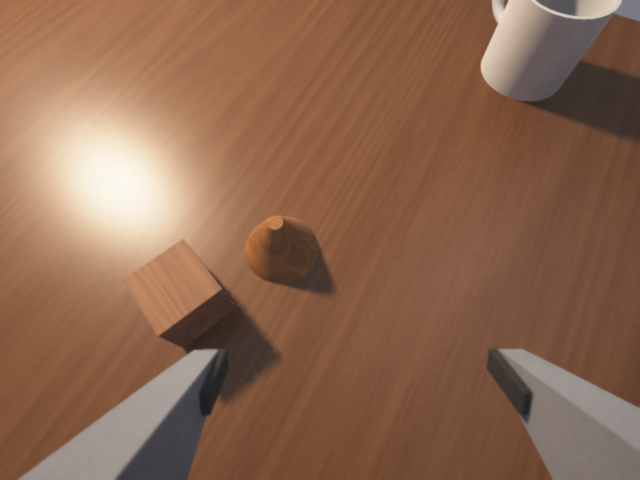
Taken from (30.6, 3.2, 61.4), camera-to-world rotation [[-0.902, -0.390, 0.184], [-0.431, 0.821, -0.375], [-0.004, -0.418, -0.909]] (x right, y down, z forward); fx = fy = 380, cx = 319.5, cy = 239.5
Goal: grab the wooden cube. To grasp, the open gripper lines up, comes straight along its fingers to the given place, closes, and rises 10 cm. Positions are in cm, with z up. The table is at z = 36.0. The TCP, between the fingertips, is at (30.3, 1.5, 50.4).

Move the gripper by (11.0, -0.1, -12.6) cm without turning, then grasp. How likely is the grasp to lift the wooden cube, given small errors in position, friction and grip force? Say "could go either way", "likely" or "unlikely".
unlikely
